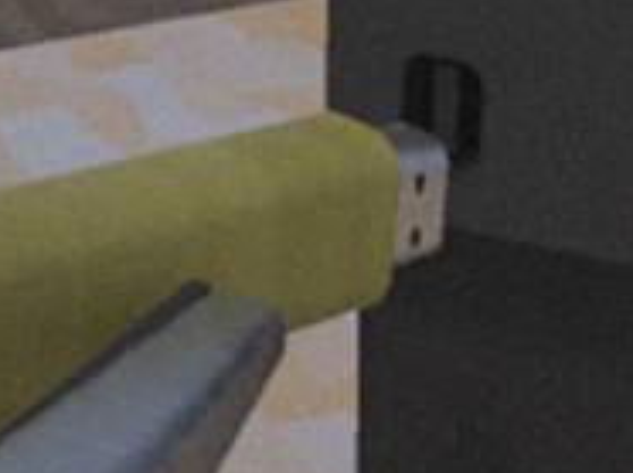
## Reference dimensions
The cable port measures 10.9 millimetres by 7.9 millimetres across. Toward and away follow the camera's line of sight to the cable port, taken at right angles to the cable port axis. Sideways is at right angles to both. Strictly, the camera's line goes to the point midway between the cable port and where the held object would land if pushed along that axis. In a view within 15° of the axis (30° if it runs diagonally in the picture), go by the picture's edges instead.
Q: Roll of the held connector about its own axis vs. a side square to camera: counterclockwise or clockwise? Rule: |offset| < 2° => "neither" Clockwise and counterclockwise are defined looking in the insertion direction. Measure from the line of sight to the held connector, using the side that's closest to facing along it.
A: clockwise

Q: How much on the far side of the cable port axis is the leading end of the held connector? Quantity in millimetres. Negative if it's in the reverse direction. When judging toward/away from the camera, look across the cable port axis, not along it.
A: -1

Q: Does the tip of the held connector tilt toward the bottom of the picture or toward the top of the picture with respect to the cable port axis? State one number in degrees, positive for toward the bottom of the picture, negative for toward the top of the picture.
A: +19

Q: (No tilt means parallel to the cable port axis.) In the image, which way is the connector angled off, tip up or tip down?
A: Tip down

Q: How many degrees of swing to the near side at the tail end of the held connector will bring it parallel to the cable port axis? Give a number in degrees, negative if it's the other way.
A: +10

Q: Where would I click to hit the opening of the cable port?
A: [441, 112]

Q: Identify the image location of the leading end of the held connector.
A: [414, 187]

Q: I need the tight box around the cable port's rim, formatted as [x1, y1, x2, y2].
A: [402, 54, 481, 170]

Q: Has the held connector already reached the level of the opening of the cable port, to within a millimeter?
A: no

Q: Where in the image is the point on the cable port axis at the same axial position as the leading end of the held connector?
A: [377, 166]

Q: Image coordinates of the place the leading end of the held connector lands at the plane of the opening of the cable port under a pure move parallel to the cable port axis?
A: [476, 132]

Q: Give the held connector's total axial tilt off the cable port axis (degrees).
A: 22
